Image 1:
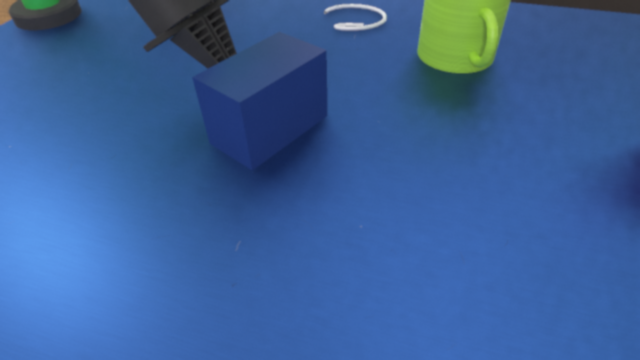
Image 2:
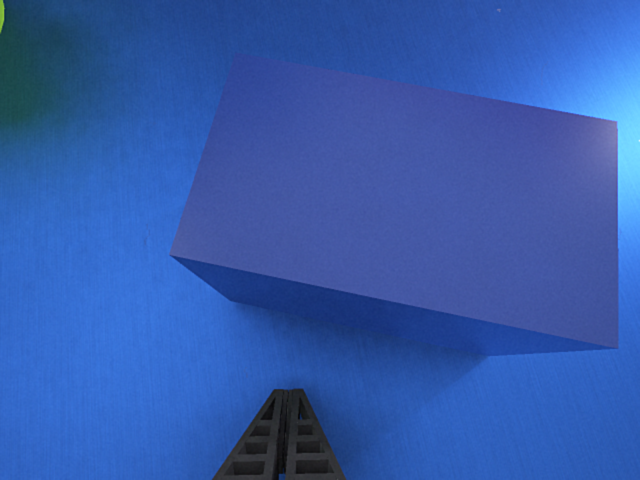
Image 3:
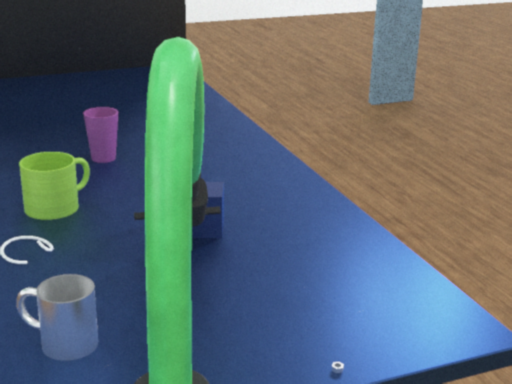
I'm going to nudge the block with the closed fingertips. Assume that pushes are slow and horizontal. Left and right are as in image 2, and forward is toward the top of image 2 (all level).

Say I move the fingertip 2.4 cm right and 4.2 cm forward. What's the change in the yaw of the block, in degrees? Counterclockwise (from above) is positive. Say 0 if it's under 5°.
0

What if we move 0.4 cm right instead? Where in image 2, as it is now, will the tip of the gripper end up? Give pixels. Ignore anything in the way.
[300, 396]

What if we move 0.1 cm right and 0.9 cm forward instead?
[290, 368]
